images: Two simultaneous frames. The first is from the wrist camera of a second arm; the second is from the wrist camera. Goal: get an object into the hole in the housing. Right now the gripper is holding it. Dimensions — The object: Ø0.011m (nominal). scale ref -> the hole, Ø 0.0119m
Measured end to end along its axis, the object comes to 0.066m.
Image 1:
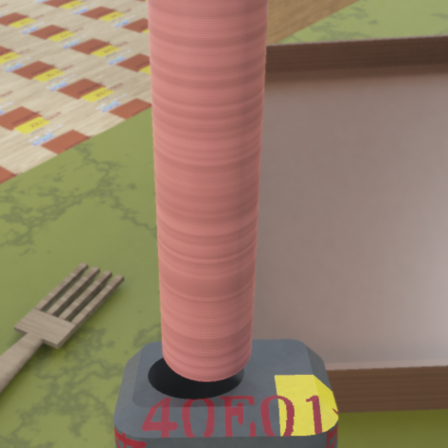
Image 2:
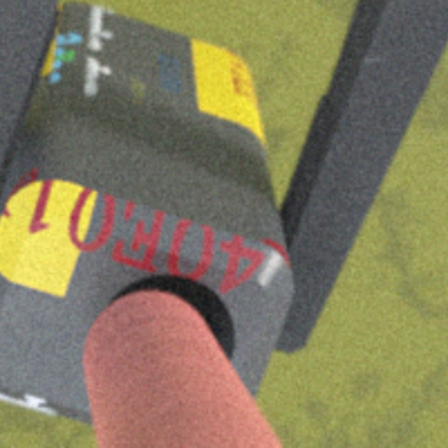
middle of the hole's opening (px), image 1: (196, 372)
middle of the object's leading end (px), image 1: (206, 347)
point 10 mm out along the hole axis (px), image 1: (193, 298)
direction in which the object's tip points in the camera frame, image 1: [0.00, 0.84, 0.55]
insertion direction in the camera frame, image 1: [0.03, 0.96, 0.28]
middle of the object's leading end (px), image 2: (148, 358)
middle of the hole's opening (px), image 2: (166, 339)
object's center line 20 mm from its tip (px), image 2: (168, 409)
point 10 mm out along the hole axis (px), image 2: (168, 397)
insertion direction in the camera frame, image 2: [-0.03, -0.18, 0.98]
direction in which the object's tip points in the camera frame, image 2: [-0.09, 0.11, 0.99]
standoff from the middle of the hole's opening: 3.1 mm
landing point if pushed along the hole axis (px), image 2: (148, 341)
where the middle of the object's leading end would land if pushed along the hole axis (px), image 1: (207, 370)
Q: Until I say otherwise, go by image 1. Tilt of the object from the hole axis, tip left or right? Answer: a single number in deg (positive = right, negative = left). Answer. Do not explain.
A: -1
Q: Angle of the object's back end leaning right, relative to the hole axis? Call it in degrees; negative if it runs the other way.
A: 1
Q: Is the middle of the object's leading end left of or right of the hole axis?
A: right
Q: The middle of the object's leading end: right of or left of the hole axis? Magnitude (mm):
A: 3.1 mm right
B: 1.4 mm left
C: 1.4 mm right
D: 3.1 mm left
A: C
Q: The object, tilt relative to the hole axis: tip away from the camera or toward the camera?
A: away
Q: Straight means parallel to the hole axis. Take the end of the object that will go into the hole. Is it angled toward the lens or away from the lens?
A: Away from the lens
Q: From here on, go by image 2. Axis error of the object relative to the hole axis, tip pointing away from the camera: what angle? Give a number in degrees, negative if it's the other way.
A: 17
